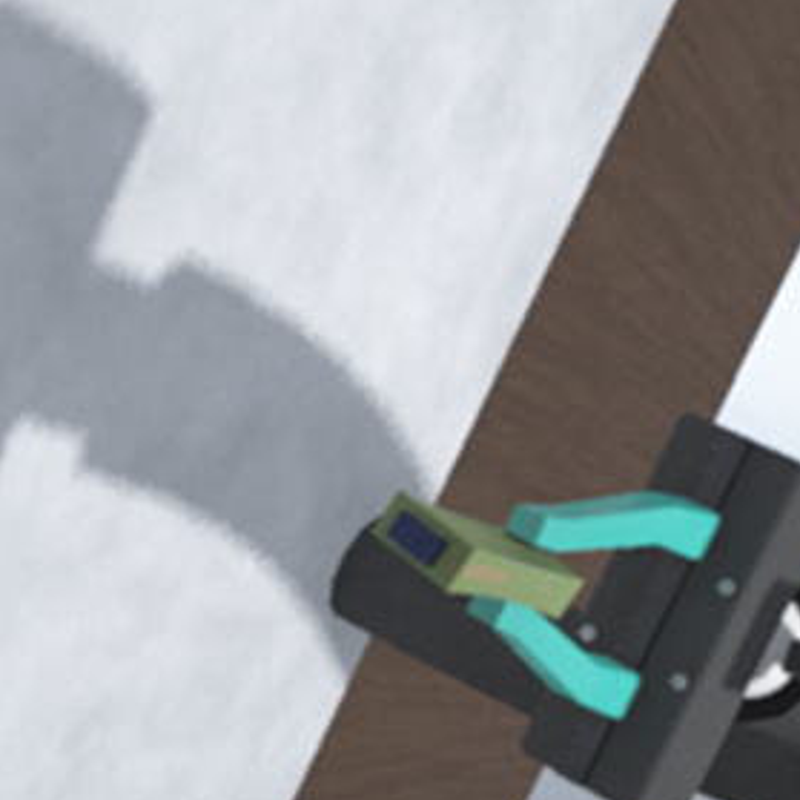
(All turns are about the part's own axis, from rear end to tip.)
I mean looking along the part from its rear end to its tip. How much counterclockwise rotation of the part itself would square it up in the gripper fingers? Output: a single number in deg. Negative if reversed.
-9

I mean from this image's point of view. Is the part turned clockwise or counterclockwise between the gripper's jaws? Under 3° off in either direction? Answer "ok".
clockwise

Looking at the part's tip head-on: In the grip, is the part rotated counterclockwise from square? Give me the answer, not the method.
no

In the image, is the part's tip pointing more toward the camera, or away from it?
toward
